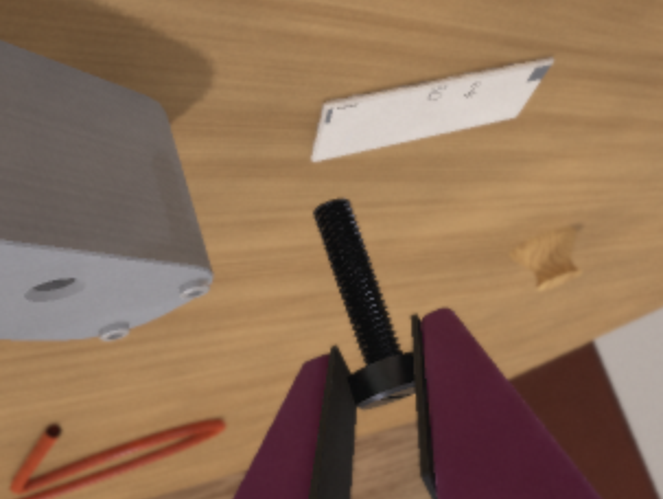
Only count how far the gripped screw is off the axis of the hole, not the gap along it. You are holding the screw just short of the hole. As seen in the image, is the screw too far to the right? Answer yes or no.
Yes
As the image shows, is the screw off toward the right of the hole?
Yes
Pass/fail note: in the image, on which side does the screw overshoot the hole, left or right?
Right
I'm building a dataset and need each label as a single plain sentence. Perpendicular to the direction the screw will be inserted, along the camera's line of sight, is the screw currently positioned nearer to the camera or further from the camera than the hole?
It is positioned nearer to the camera.
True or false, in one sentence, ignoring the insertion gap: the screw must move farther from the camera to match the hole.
True, it must move farther from the camera.
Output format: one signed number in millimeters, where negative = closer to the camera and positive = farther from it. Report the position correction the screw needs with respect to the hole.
14.2
